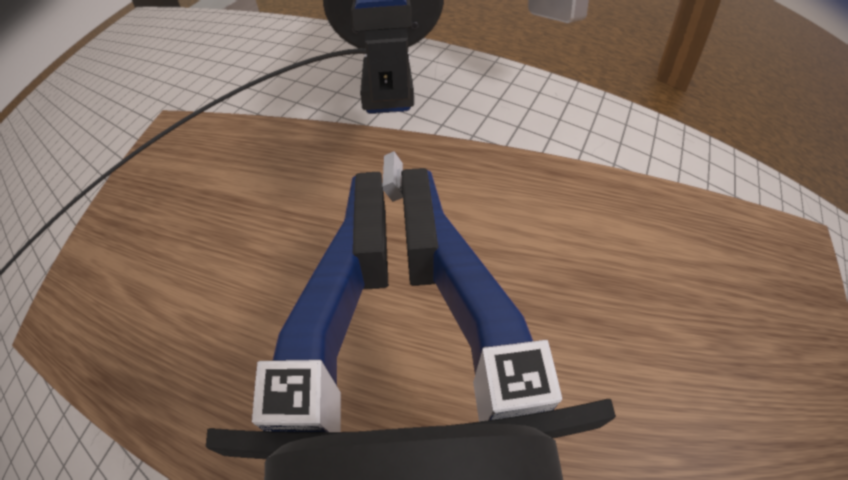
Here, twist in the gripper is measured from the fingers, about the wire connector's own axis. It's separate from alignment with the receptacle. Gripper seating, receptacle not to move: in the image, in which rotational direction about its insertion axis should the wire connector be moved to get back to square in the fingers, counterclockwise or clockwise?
Clockwise
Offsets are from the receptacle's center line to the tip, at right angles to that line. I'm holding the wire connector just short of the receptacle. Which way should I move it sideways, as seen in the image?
Left.
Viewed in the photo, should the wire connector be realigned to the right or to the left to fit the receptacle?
Left
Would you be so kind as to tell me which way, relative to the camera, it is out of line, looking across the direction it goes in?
Away from the camera
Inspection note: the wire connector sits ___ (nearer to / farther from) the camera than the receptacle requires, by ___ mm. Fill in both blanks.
Farther from, 34.5 mm
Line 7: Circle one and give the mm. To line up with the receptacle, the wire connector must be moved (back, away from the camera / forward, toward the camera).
Forward, toward the camera, 34.5 mm
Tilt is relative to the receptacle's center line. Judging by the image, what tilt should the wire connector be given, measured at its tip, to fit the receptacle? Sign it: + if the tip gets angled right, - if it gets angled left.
-2.8°
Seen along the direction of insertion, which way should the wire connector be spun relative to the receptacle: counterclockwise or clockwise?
It should be spun clockwise.
